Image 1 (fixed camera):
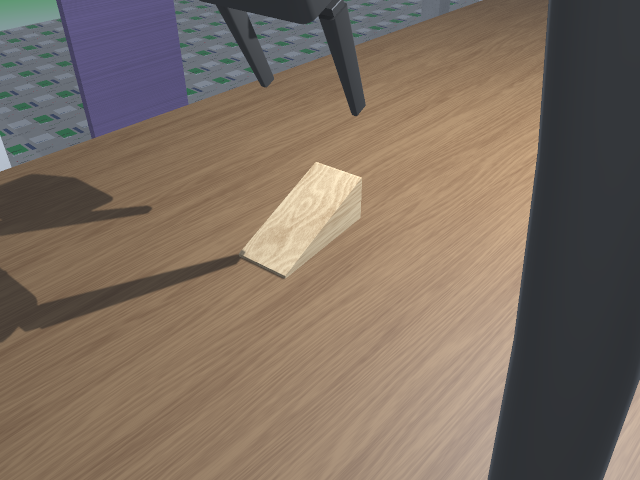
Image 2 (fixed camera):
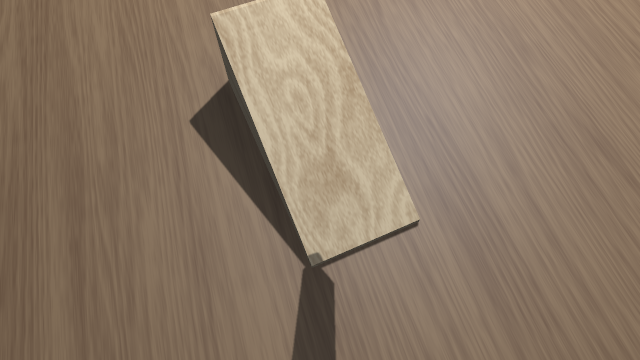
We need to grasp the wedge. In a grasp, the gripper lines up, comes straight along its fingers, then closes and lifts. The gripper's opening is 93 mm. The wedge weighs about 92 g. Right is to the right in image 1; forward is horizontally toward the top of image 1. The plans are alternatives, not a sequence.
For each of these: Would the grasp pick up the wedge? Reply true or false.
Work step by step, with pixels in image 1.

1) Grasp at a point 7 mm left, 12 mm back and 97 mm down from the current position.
Open fingertips: (268, 186) and (346, 220)
Their height above the table: 35 mm
Way in: clear.
Between the pads: nothing. They close 7 mm short of it.
Answer: false

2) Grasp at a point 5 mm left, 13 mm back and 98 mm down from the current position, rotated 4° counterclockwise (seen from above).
Open fingertips: (268, 189) and (350, 220)
Their height above the table: 33 mm
Way in: clear.
Between the pads: nothing. They close 6 mm short of it.
Answer: false

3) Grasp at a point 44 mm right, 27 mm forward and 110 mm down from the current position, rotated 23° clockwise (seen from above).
Open fingertips: (335, 173) and (383, 216)
Their height above the table: 21 mm
Way in: clear.
The fingers overlap it by 29 mm from their tips.
They meet a corner or a slope.
That's too steep for friction to hold.
Answer: false

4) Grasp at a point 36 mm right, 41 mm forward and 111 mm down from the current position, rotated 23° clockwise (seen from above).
Open fingertips: (327, 167) and (373, 208)
Their height above the table: 20 mm
Way in: clear.
The fingers overlap it by 30 mm from their tips.
They meet a corner or a slope.
That's too steep for friction to hold.
Answer: false

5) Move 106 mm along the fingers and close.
Open fingertips: (306, 162) and (381, 192)
Their height above the table: 35 mm
Way in: clear.
The fingers overlap it by 12 mm from their tips.
Width at the pads: 53 mm
Once gripped, the pads press on it head-on.
Weight: about 92 g
Center of mass: (313, 214)
The pads can hold that.
Answer: true

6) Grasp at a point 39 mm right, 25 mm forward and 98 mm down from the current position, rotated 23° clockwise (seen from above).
Open fingertips: (330, 163) and (379, 206)
Their height above the table: 33 mm
Way in: clear.
The fingers overlap it by 16 mm from their tips.
They meet a corner or a slope.
That's too steep for friction to hold.
Answer: false

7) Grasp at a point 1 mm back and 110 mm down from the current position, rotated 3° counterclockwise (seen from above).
Open fingertips: (274, 193) and (354, 225)
Their height above the table: 22 mm
Way in: clear.
The fingers overlap it by 9 mm from their tips.
Width at the pads: 53 mm
Once gripped, the pads press on it head-on.
Weight: about 92 g
Center of mass: (313, 214)
The pads can hold that.
Answer: true

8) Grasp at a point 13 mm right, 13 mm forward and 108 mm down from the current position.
Open fingertips: (290, 183) and (366, 215)
Their height above the table: 23 mm
Way in: clear.
The fingers overlap it by 15 mm from their tips.
Width at the pads: 53 mm
Once gripped, the pads press on it head-on.
Weight: about 92 g
Center of mass: (313, 214)
The pads can hold that.
Answer: true
